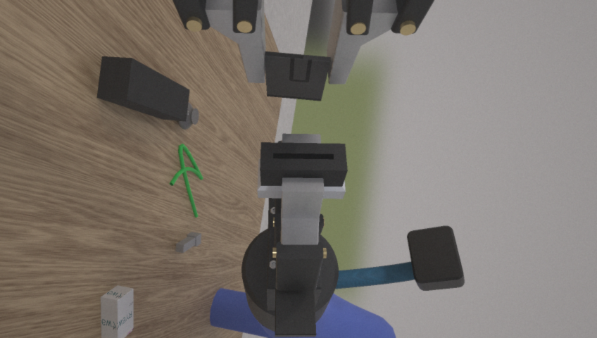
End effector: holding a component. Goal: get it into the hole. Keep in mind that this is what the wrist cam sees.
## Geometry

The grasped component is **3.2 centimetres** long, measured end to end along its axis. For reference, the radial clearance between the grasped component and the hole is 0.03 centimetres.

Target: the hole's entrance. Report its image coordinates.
(303, 156)

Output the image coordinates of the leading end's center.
(294, 96)

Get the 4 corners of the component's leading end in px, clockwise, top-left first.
(267, 92), (321, 97), (320, 101), (266, 96)

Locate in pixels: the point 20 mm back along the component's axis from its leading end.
(296, 73)

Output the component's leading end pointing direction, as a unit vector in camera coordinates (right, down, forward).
[-0.02, 0.27, 0.96]

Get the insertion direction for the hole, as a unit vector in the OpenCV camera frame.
[-0.03, 0.50, 0.87]

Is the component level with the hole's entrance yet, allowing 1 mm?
Yes

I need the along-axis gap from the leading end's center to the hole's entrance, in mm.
0.5

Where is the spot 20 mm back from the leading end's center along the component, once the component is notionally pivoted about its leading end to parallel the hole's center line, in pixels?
(296, 63)

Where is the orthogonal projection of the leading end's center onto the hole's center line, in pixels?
(303, 155)

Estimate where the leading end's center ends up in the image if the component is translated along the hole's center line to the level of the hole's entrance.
(294, 97)

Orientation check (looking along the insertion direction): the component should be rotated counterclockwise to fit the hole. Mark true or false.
True

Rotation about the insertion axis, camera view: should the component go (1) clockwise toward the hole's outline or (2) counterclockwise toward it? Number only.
2

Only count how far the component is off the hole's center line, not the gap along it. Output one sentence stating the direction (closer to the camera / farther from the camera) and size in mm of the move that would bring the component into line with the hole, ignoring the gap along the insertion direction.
Move it 30.2 mm closer to the camera.

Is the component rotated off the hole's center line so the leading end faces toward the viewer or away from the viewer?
Away

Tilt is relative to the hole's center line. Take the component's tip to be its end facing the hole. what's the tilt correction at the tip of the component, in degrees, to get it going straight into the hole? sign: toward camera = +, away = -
+14°

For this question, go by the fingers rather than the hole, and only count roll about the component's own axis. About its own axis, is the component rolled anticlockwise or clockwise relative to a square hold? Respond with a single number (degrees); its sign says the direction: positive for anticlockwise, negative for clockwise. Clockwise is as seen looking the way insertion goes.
-5
